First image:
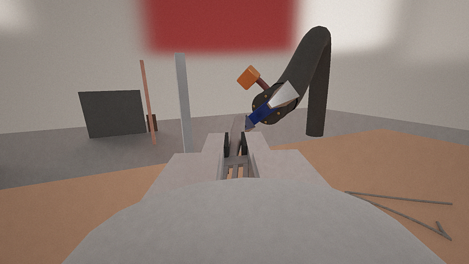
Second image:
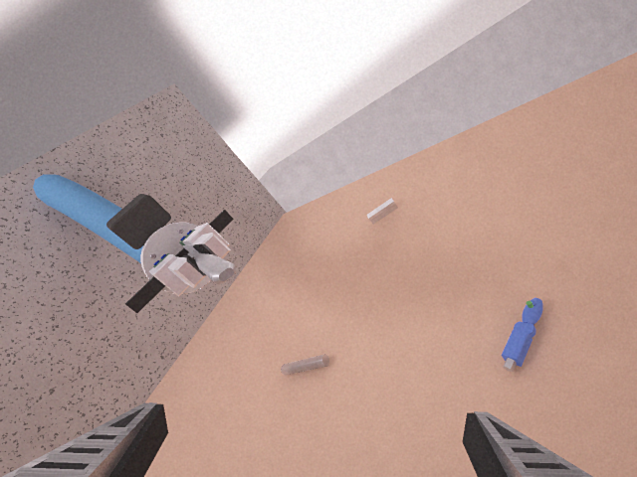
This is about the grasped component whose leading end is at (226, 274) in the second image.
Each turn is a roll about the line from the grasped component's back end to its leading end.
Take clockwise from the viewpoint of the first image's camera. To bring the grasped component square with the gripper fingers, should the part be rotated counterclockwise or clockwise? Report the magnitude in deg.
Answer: 9 deg clockwise
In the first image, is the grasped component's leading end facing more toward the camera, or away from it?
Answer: Away
